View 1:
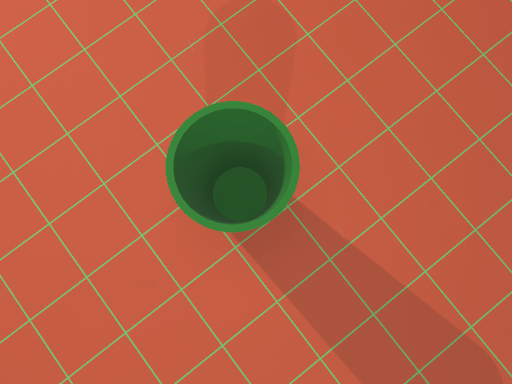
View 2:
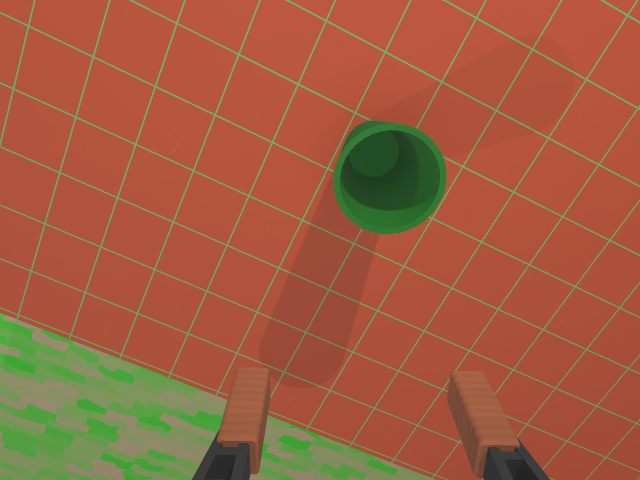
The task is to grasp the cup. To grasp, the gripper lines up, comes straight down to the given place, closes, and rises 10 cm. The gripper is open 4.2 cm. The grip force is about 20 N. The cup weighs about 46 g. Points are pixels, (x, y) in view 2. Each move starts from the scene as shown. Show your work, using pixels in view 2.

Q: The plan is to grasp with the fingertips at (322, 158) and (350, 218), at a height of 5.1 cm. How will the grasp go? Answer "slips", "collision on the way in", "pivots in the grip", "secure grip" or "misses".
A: Way in: clear.
The fingers overlap it by 3.8 cm from their tips.
They meet a corner or a slope.
That's too steep for friction to hold.
Answer: slips

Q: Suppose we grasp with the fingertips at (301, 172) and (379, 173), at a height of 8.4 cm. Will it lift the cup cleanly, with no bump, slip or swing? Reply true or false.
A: Way in: clear.
The fingers overlap it by 0.4 cm from their tips.
Width at the pads: 0.4 cm
Once gripped, the pads press on it about 5° from head-on.
Weight: about 46 g
Center of mass: (380, 163), 2.8 cm horizontally from the middle of where it's gripped
The pads can hold that.
Answer: true

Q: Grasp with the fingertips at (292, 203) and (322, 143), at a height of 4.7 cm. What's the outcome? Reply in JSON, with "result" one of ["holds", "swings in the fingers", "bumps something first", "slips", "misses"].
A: Way in: clear.
Between the pads: nothing. They close 0.5 cm to the side of it.
Answer: {"result": "misses"}

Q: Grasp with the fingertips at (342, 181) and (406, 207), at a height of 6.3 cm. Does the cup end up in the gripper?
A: Way in: a finger hits the cup at (339, 199).
Answer: No.

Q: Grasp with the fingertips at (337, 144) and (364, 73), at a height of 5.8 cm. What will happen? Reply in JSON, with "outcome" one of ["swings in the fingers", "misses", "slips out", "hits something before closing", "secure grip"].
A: Way in: a finger hits the cup at (340, 170).
Answer: {"outcome": "hits something before closing"}
